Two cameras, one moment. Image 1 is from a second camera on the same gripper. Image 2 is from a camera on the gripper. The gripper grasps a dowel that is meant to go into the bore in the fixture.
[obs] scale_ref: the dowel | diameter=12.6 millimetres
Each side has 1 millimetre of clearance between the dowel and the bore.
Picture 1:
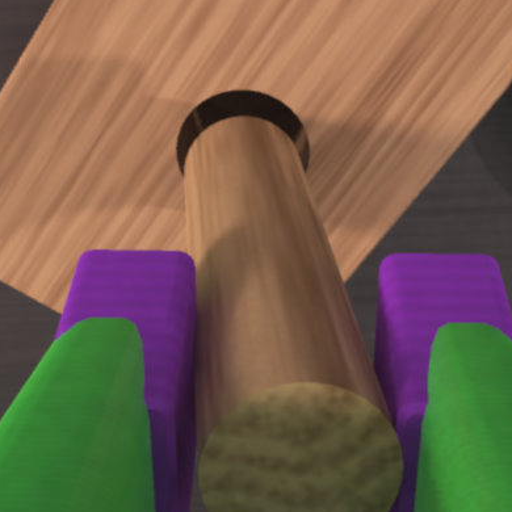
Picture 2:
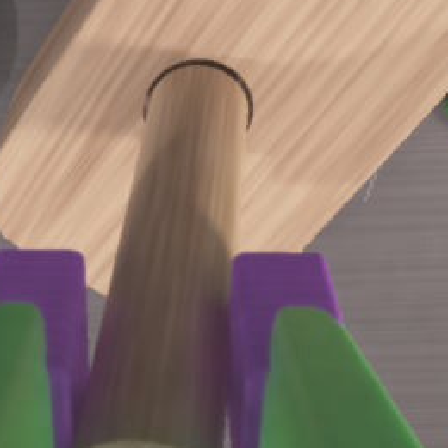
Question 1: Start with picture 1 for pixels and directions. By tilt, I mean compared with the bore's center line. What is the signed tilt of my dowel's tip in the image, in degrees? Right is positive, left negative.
-5°

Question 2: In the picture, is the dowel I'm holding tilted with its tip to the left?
Yes

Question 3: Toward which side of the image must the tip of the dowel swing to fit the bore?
Right

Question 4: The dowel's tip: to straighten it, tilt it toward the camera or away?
Toward, by 8°.

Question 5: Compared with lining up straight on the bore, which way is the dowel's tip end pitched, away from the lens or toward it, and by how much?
Away from the lens, 8°

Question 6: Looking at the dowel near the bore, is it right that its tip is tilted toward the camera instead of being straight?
No

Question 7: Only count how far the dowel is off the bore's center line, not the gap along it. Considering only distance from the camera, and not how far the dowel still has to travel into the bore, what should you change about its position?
Move it closer to the camera

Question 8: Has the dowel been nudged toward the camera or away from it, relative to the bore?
Away from it

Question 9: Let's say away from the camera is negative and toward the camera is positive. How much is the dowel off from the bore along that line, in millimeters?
-1.3 mm
